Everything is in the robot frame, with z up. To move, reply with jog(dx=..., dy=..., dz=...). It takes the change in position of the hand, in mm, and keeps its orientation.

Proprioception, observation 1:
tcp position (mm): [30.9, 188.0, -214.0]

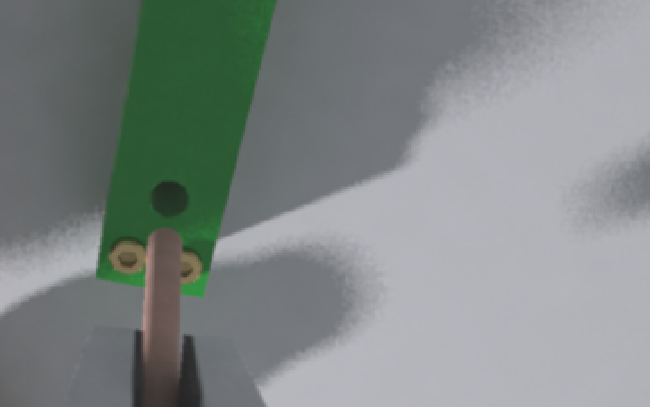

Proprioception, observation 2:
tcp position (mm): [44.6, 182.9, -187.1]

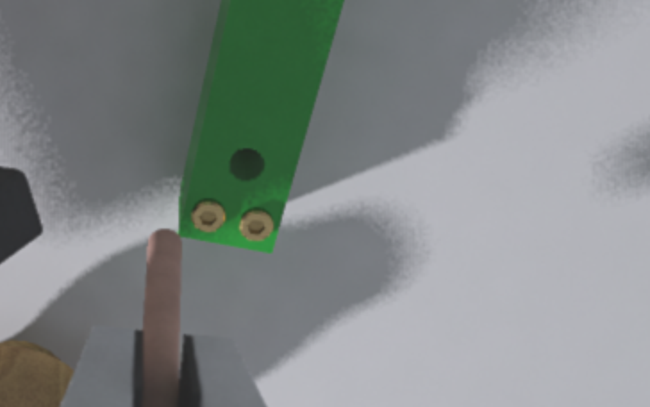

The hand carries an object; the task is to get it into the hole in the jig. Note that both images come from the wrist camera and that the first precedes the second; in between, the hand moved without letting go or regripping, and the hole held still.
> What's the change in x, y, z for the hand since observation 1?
[13.7, -5.1, 26.9]
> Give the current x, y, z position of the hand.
[44.6, 182.9, -187.1]
